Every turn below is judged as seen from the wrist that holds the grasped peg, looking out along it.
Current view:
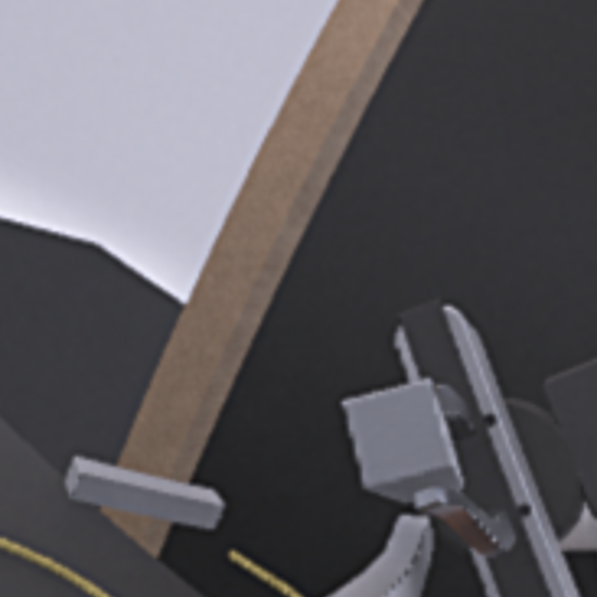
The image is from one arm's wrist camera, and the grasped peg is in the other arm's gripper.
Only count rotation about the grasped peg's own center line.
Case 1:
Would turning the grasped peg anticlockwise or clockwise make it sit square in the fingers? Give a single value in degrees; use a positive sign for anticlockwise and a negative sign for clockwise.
-4
